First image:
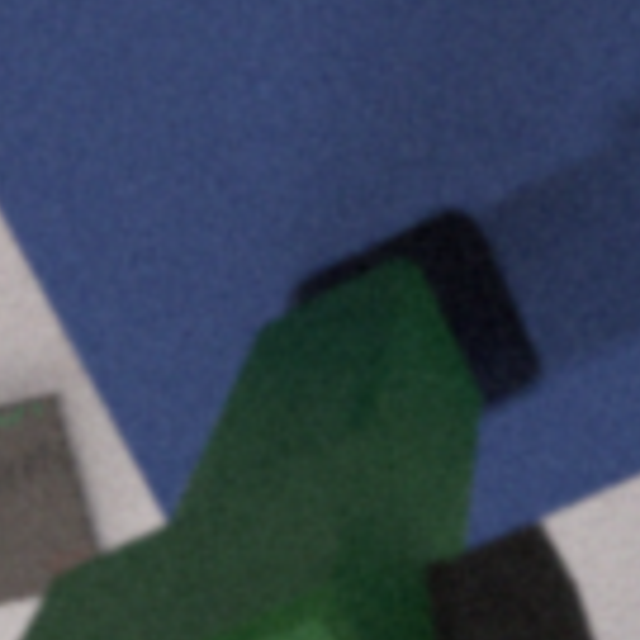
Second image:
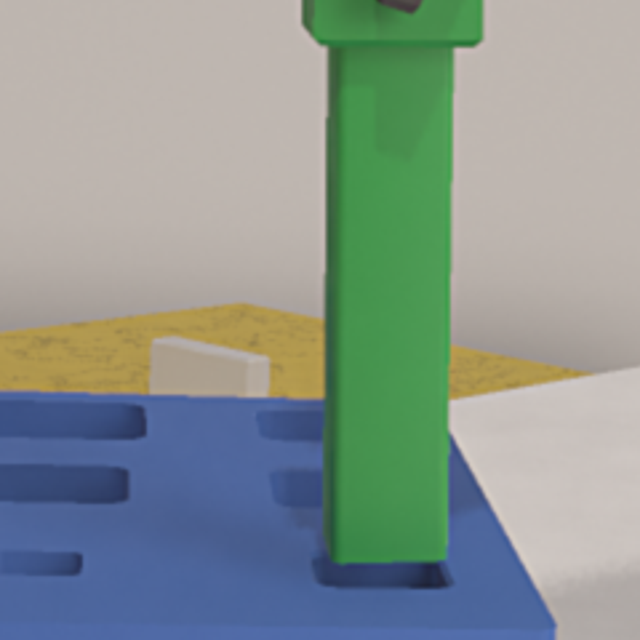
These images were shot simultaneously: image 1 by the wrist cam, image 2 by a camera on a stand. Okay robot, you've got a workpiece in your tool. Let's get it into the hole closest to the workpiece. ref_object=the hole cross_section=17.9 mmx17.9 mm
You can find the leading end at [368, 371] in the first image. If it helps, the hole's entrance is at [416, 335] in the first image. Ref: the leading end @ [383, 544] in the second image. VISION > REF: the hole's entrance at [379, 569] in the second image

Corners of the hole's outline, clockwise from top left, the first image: [281, 291], [466, 199], [550, 379], [368, 463]
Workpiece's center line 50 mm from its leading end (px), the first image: [318, 552]
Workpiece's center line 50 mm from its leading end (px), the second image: [388, 181]
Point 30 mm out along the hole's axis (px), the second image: [390, 354]
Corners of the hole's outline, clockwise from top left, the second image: [310, 551], [436, 553], [451, 587], [319, 585]
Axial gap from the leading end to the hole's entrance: 4.6 mm
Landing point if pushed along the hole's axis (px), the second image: [382, 578]
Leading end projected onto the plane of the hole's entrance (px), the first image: [369, 357]
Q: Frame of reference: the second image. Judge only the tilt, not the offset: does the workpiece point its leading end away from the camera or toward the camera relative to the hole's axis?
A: Away
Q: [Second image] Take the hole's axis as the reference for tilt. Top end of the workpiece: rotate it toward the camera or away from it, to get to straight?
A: Away
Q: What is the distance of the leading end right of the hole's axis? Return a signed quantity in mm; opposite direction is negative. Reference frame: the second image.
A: +0.4
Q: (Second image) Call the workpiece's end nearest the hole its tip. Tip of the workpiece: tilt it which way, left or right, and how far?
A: 2° to the left
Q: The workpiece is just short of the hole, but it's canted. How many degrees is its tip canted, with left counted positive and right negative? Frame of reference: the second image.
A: -2°
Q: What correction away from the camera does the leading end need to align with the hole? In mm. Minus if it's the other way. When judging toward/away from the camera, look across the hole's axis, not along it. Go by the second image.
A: +4.6
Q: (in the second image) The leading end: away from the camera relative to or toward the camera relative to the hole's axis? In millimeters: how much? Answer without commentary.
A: Toward, 4.6 mm
